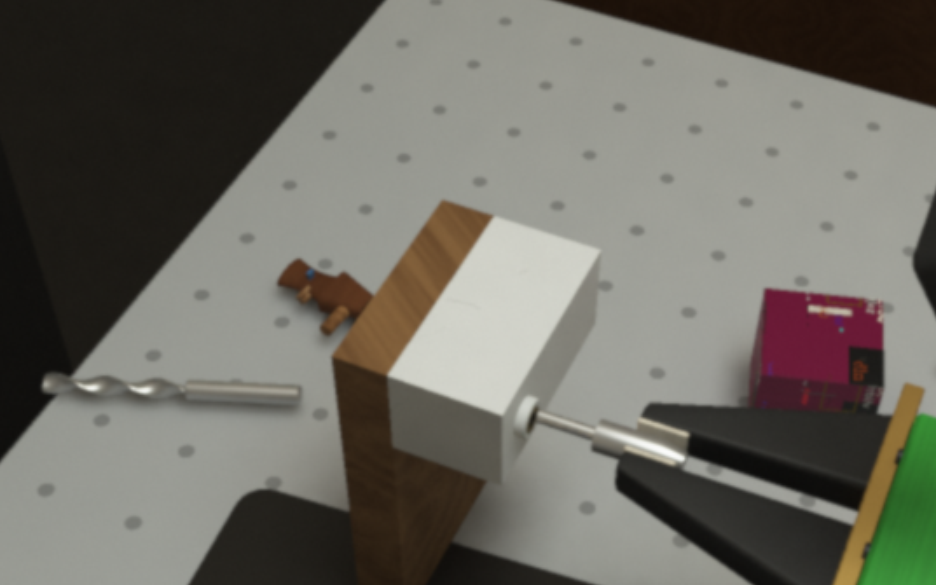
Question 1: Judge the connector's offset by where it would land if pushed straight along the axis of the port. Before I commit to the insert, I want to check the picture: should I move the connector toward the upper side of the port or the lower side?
Move it toward the lower side in the picture.
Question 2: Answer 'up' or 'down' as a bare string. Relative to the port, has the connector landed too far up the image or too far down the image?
up
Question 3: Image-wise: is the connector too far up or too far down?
Too far up
